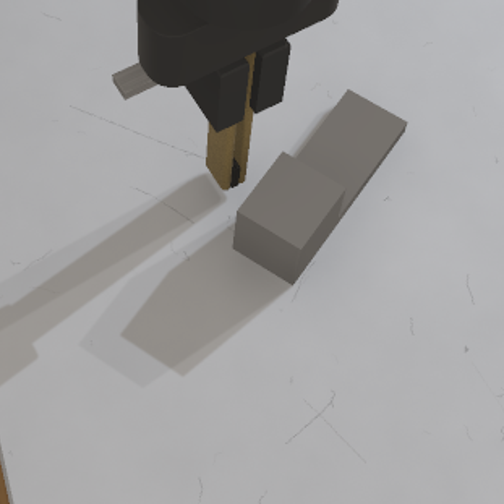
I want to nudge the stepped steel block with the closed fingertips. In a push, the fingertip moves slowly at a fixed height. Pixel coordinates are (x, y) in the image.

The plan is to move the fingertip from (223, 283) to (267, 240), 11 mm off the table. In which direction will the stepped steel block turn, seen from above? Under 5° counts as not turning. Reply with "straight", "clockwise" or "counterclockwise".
straight
